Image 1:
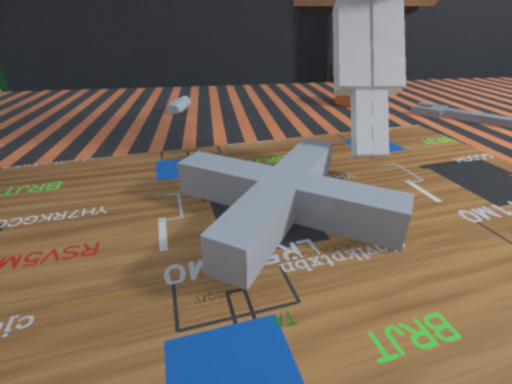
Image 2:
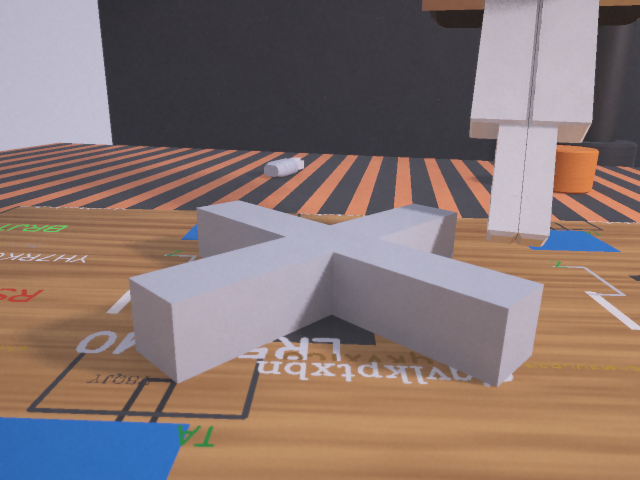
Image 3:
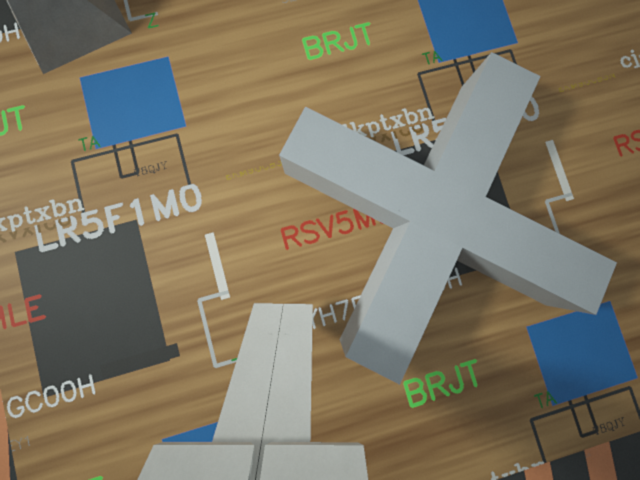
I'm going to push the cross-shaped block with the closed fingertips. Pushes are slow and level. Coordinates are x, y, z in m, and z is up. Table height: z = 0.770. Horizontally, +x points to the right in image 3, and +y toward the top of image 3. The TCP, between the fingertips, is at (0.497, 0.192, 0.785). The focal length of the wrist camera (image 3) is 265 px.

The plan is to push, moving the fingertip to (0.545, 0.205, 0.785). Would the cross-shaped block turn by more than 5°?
Yes.

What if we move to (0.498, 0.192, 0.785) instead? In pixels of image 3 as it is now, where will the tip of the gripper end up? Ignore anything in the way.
(286, 313)
